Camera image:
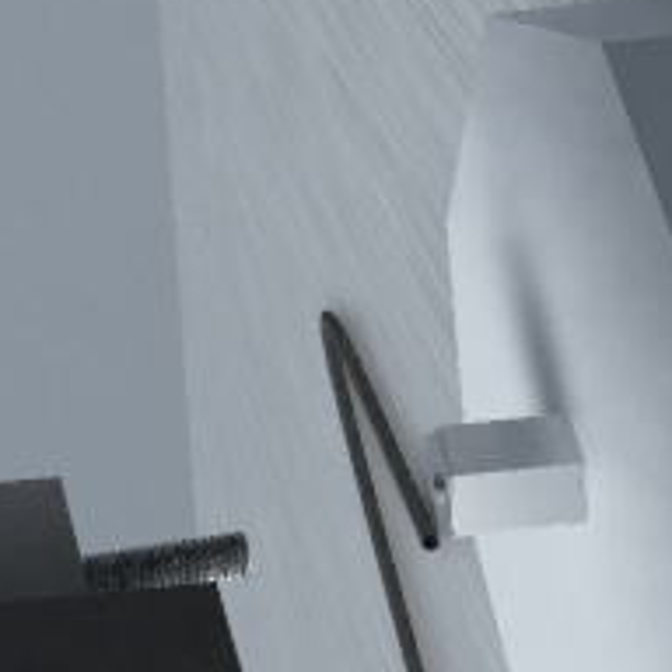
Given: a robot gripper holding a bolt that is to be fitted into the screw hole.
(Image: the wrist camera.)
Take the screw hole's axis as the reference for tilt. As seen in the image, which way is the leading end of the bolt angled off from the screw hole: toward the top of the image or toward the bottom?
top
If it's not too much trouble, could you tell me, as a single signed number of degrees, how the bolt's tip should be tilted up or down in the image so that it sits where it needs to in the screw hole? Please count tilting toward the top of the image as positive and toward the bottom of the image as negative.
-3°
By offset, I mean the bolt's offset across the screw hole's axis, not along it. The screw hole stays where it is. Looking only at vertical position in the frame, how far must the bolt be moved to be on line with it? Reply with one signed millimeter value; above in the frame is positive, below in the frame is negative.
+4 mm
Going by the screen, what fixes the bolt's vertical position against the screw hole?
Bring it higher
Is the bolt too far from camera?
No
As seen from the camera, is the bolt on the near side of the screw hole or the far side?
near
